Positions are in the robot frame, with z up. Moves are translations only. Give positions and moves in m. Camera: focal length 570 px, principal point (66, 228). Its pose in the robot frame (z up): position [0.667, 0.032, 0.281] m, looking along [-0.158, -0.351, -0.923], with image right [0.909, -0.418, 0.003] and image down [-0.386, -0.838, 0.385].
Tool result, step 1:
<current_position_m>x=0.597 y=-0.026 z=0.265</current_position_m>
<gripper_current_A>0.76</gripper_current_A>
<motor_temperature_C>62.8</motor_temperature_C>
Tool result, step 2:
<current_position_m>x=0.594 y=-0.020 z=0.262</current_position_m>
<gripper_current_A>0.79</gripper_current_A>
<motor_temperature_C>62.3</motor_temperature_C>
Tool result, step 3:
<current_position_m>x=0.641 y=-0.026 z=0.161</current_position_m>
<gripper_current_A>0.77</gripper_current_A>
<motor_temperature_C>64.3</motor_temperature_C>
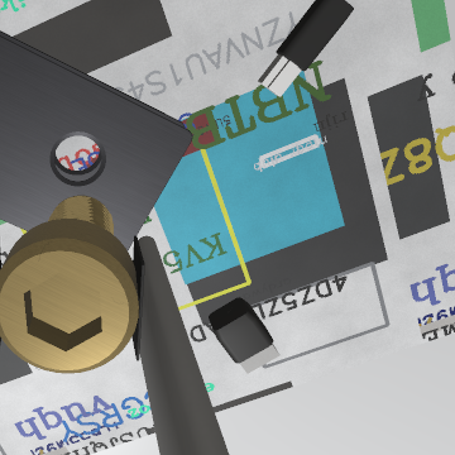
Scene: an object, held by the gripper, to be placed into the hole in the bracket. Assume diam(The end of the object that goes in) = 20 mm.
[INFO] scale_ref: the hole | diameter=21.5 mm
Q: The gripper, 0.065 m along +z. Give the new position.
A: x=0.641 y=-0.026 z=0.226
